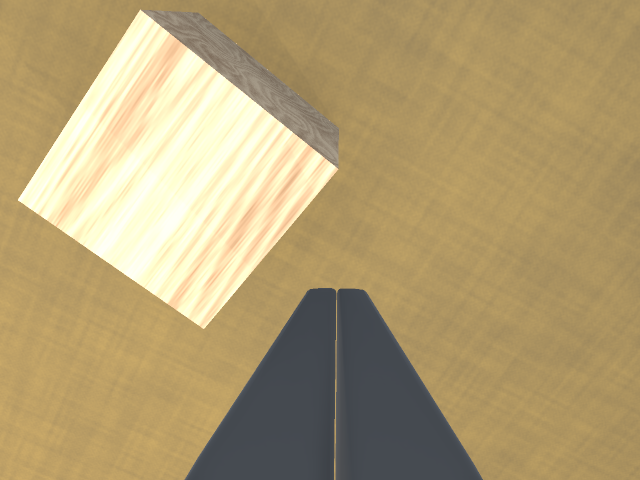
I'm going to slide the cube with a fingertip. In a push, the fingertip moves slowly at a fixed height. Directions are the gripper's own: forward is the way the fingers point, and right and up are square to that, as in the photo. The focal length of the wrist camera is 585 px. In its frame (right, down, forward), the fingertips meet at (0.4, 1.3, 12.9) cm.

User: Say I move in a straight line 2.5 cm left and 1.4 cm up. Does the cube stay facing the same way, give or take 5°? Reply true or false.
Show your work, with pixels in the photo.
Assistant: The push goes from (336, 297) to (219, 238).
In the photo, it goes mostly left.
The center of mass is at (200, 159). Projected to the push's height, it's at (182, 178).
The push's line passes below the center of mass.
Pushing left, below the center of mass, turns it clockwise.
Answer: false

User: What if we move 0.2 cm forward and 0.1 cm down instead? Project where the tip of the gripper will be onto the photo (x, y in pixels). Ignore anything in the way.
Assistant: (336, 298)

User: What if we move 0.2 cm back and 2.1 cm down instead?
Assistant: (335, 383)
